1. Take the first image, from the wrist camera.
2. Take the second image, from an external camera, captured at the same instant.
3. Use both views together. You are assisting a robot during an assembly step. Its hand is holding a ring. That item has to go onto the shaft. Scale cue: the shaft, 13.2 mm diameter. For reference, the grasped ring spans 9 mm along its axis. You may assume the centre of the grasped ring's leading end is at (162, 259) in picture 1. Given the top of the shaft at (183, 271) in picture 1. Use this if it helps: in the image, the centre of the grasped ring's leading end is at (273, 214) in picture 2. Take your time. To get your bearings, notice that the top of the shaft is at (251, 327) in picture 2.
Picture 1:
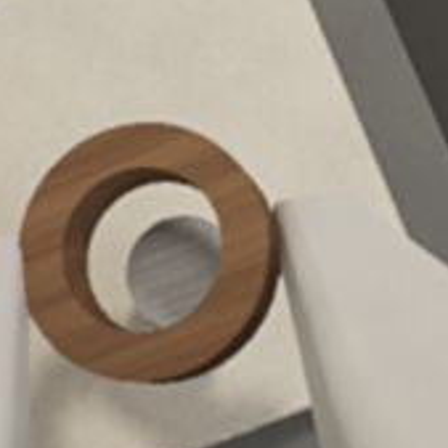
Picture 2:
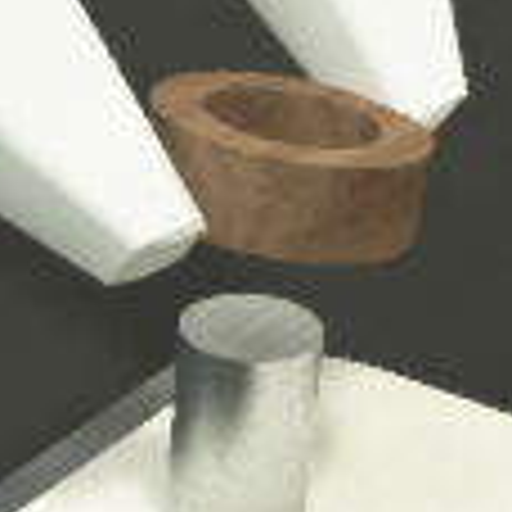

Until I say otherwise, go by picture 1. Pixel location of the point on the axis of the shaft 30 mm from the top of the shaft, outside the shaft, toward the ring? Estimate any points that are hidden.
(165, 221)

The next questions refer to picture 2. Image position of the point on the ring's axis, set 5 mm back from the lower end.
(283, 161)

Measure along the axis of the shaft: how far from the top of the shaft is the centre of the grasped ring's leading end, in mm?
10.8 mm

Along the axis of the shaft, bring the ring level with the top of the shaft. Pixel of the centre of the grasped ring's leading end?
(263, 322)

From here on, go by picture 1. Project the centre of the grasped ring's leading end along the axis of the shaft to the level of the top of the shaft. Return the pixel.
(169, 274)

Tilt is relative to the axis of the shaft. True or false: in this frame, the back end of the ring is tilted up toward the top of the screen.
False

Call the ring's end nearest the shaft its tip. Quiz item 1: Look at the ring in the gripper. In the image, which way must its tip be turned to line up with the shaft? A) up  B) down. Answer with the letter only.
B

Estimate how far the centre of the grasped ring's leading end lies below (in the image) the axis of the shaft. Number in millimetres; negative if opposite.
0.3

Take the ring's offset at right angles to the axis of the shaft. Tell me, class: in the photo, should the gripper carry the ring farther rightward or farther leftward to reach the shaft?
It should carry it farther rightward.

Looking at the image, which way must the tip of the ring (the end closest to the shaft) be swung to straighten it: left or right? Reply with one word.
left

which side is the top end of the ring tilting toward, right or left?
left
